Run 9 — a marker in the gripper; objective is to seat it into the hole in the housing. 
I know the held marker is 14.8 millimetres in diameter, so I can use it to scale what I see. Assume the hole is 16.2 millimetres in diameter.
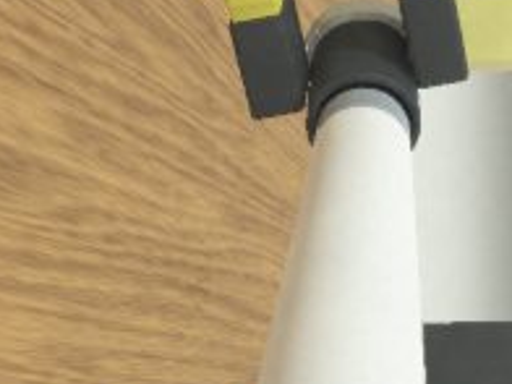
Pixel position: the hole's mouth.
[363, 126]
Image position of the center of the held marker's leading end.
[363, 131]
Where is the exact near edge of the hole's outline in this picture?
[363, 81]
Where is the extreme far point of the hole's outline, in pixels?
[363, 169]
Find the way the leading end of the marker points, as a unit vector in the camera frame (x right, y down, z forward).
[-0.09, -0.16, 0.98]
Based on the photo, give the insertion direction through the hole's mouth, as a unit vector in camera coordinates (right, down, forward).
[-0.10, -0.40, 0.91]
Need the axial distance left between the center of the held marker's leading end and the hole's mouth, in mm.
2
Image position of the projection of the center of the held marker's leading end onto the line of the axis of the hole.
[363, 131]
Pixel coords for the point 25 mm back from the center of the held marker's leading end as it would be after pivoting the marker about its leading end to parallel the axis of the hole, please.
[363, 212]
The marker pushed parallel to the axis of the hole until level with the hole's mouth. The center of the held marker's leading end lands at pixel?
[363, 126]
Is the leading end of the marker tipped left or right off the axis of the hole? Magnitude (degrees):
1° right
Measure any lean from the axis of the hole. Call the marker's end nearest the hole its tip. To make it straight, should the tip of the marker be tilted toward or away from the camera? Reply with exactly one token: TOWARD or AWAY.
TOWARD
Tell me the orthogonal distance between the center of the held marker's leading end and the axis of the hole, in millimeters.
0
